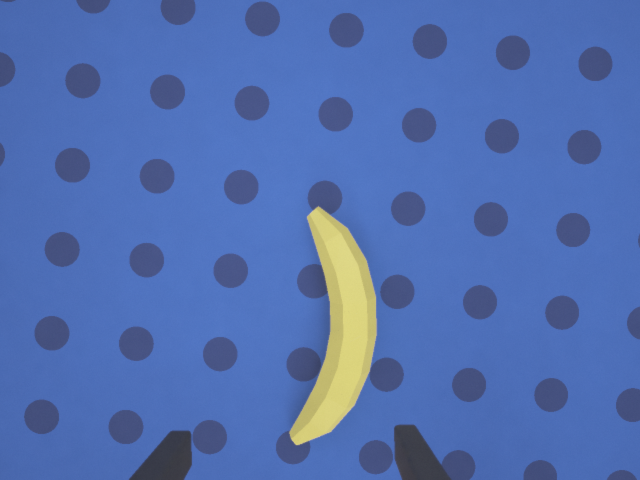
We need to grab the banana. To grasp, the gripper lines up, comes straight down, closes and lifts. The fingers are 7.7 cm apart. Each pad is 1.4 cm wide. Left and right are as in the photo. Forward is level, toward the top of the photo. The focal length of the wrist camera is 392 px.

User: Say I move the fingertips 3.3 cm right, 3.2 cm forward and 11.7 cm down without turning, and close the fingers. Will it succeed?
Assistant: Yes

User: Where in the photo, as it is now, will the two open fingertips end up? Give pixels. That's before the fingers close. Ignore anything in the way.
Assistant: (294, 308) and (407, 305)

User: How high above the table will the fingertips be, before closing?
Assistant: 1.1 cm
